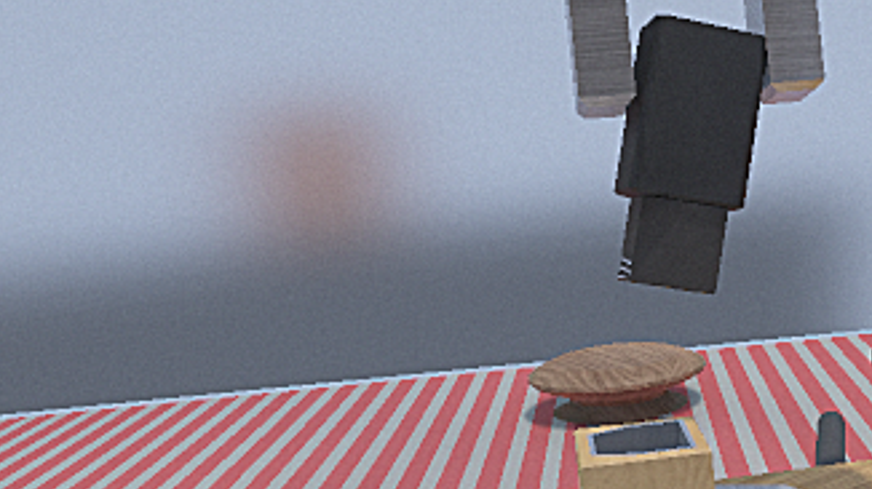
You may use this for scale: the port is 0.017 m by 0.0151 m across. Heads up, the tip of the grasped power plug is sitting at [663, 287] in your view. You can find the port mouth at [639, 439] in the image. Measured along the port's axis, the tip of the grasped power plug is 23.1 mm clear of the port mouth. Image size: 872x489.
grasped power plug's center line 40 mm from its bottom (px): [698, 65]
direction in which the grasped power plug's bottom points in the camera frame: [-0.15, 0.99, -0.04]
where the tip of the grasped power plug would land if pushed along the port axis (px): [675, 413]
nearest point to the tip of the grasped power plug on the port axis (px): [626, 303]
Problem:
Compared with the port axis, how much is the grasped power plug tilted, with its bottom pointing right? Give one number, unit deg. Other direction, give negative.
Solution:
-14.1
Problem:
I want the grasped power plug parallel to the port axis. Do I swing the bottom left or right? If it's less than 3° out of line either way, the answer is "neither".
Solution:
right
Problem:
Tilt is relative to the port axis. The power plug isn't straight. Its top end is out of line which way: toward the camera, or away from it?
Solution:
away
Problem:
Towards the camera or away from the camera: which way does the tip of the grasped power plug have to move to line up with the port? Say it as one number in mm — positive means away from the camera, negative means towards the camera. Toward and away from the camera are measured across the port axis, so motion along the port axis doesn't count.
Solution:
-14.5
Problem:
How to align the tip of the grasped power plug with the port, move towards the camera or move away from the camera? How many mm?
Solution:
towards, 14.5 mm
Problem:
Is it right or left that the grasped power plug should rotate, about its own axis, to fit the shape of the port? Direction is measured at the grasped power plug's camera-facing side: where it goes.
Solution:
left
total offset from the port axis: 15.9 mm
